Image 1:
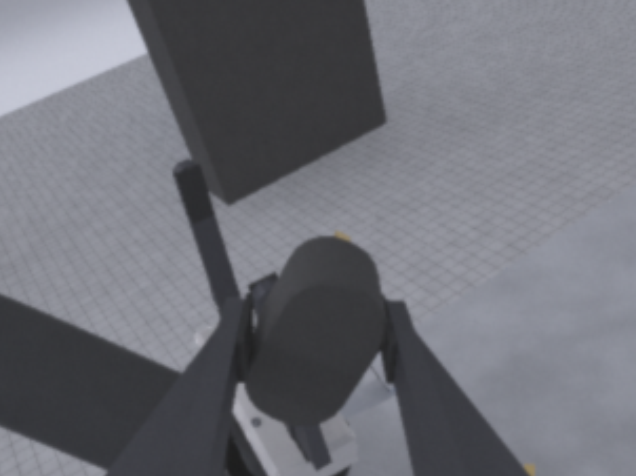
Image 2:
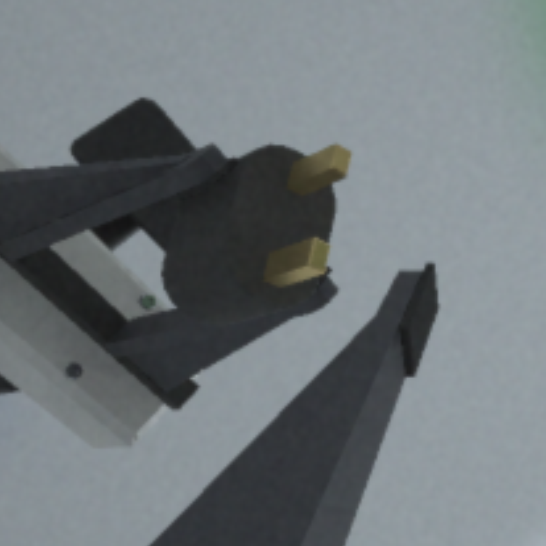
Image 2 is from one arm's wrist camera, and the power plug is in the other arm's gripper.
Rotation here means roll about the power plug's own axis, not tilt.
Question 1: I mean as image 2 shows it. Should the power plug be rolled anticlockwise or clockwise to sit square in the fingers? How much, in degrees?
clockwise, 27 degrees
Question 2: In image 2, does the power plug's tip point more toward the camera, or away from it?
toward
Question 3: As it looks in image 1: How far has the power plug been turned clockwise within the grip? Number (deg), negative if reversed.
27
